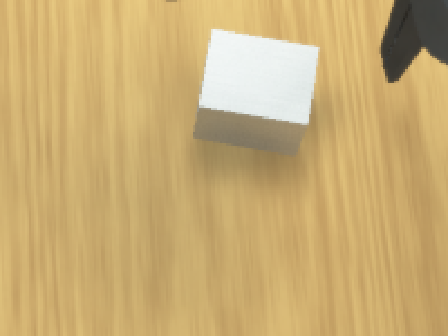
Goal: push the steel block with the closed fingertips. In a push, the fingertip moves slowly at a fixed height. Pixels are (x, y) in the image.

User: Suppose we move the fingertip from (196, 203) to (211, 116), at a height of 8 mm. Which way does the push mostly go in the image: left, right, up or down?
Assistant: up

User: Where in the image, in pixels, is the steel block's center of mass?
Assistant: (254, 93)

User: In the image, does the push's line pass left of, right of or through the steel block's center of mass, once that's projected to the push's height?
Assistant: Left of it

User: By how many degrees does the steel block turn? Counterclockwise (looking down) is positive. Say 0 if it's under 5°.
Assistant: -27
